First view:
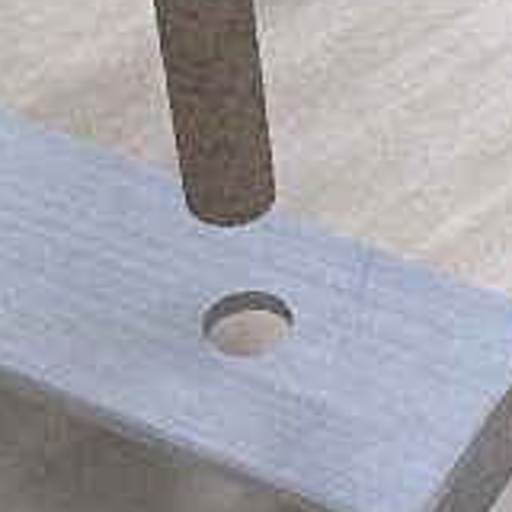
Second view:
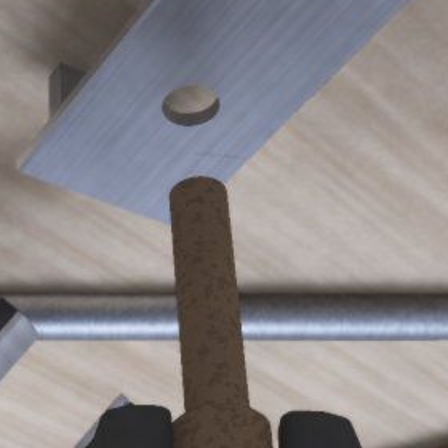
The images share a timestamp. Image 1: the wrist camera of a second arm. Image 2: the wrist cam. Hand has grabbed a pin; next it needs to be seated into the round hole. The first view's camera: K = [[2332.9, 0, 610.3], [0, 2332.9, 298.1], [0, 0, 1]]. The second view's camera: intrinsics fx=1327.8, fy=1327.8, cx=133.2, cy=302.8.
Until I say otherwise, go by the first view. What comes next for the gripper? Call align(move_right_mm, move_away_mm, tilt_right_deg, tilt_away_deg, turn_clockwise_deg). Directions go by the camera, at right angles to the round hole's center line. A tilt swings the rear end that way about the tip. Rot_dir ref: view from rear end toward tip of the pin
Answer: align(0.0, 0.1, 0, 0, 0)
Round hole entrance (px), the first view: [248, 323]
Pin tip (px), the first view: [230, 195]
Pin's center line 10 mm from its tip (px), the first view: [215, 86]
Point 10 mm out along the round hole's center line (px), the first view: [234, 226]
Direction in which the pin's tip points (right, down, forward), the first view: [-0.02, 0.69, 0.72]
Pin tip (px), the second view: [198, 195]
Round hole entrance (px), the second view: [190, 106]
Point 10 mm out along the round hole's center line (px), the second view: [197, 173]
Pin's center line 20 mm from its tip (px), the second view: [212, 350]
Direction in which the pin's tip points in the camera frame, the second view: [-0.04, -0.82, 0.57]
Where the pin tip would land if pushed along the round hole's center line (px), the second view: [189, 106]
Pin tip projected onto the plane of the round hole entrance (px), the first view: [247, 324]
